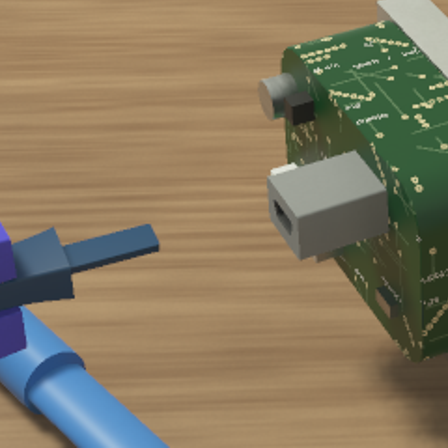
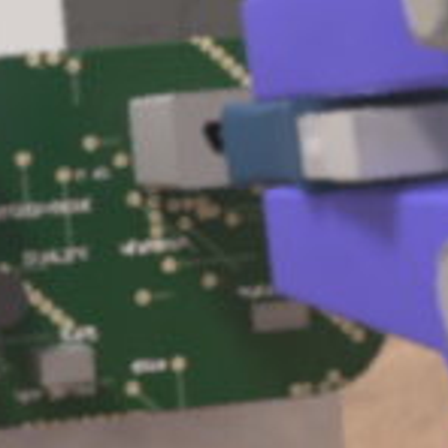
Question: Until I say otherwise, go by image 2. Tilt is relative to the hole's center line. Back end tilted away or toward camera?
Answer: toward

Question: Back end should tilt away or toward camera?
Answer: away

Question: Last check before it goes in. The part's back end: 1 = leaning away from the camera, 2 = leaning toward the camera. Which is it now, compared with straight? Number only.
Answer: 2

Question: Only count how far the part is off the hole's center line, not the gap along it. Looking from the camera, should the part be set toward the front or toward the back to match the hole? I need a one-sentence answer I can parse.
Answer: It should be set toward the back.

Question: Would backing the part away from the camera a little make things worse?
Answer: No

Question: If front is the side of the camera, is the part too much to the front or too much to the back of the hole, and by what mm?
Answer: Too much to the front, 5.2 mm.
